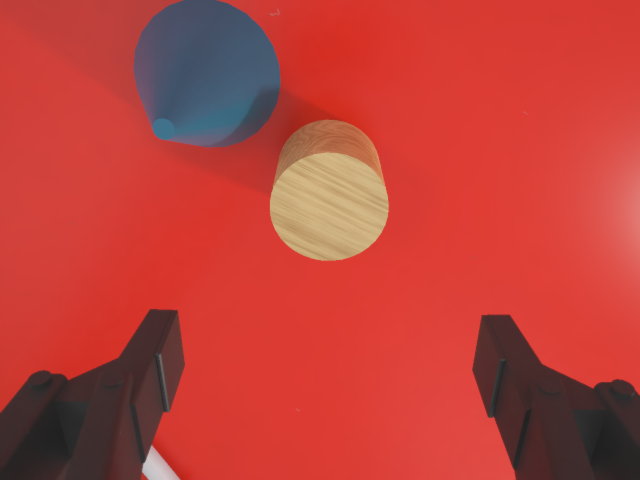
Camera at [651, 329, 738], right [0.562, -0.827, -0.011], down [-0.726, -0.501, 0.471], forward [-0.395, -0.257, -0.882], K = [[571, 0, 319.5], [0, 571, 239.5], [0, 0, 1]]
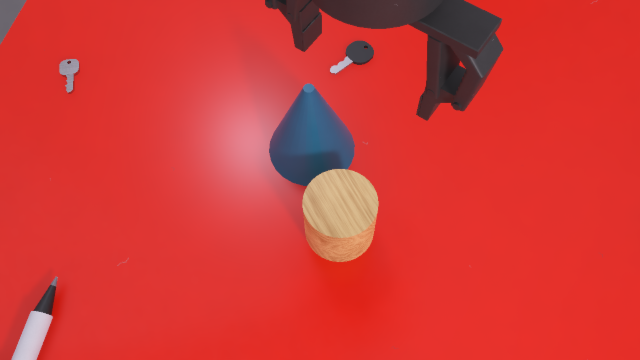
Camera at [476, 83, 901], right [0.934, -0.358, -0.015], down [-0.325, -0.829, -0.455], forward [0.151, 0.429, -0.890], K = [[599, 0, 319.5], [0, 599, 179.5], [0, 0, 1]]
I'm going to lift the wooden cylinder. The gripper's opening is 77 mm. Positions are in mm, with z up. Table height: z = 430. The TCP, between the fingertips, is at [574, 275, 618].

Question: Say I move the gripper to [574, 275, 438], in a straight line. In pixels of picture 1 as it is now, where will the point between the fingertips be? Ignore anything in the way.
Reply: [328, 131]

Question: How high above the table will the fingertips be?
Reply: 8 mm

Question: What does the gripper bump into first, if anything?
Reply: The cone
